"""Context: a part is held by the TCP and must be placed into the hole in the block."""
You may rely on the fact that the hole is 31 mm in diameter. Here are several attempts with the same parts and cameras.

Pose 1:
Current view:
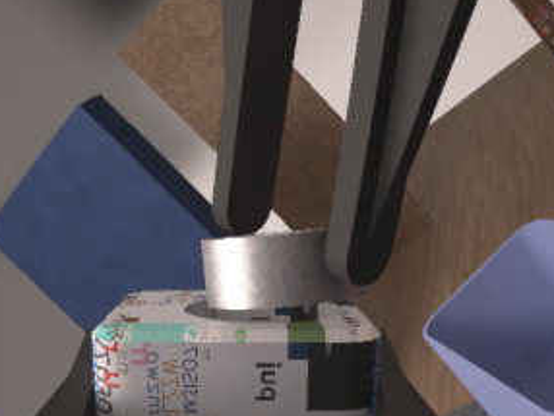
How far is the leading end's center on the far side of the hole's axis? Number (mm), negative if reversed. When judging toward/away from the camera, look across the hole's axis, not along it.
-5

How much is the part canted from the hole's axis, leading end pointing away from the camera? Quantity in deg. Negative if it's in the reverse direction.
-4
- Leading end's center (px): x=289, y=297
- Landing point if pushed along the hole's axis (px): x=289, y=311

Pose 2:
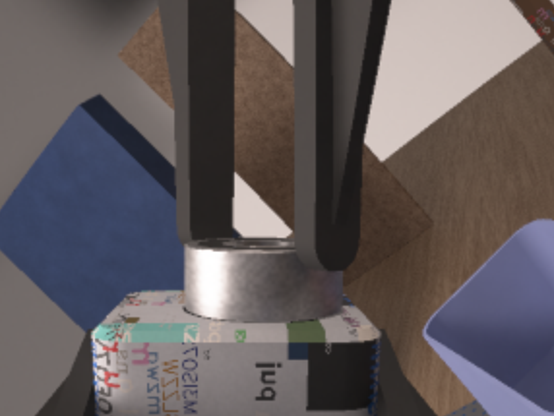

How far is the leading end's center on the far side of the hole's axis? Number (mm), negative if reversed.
0

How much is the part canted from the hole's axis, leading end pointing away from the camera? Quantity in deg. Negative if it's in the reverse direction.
0
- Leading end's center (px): x=263, y=305
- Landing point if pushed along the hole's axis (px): x=263, y=306

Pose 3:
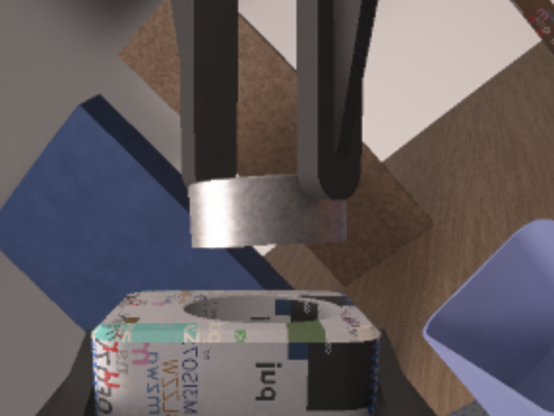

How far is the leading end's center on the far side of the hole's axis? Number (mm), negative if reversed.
3

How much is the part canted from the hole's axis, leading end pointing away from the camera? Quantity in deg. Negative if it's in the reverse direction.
-4
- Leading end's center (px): x=269, y=242
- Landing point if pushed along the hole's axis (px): x=269, y=303

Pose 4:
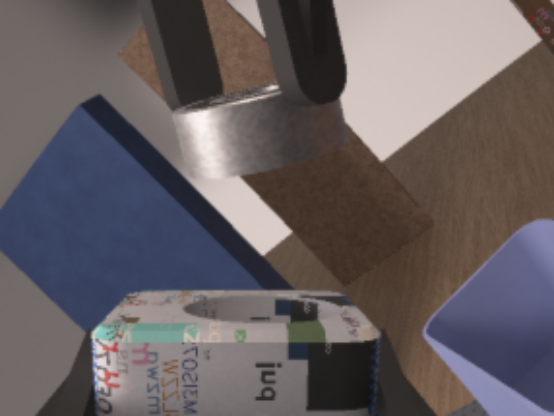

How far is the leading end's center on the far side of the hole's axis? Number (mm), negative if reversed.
-2

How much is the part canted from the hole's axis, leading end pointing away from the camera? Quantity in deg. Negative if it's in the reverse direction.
12
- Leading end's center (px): x=268, y=155
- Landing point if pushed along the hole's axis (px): x=267, y=308

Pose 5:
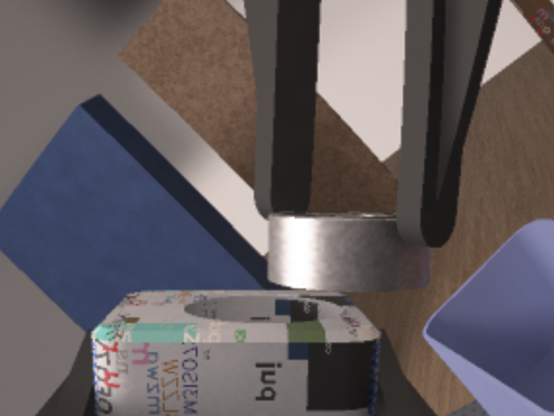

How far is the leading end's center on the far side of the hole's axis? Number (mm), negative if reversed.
-2

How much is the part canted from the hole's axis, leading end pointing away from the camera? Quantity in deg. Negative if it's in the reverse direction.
0
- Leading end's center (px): x=348, y=279
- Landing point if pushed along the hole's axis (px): x=347, y=310
